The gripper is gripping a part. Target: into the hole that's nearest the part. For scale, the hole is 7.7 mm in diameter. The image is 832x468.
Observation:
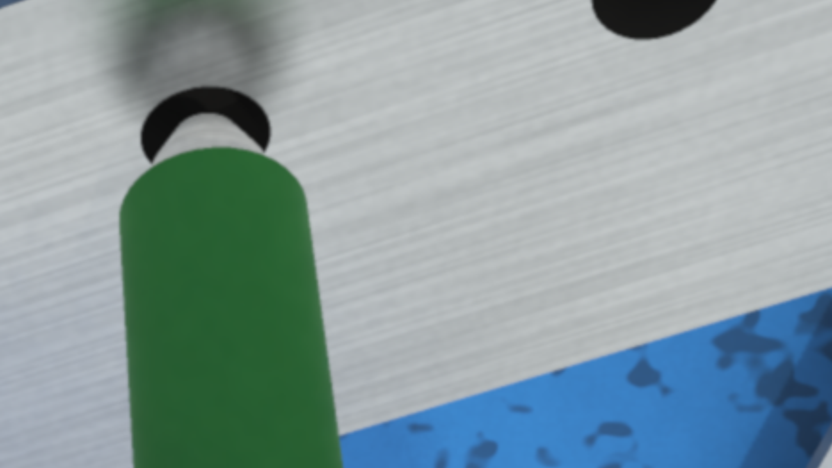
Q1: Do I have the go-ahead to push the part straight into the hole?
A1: Yes. It's lined up and straight, so slide it straight in.

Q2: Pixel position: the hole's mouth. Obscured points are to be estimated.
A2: [205, 136]

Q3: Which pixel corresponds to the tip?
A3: [206, 137]

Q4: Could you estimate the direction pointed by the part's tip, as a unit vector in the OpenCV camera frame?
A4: [-0.10, -0.61, 0.79]

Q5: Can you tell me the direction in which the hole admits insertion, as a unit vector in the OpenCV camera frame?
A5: [-0.10, -0.61, 0.79]

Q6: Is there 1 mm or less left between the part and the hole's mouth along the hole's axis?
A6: Yes

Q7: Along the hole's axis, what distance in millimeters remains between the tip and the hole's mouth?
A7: 0 mm

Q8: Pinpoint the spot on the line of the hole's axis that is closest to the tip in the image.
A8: [206, 137]

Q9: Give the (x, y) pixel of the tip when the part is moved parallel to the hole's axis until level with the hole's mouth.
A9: [205, 136]

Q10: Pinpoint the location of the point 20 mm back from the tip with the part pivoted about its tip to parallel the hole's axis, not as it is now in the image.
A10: [233, 417]
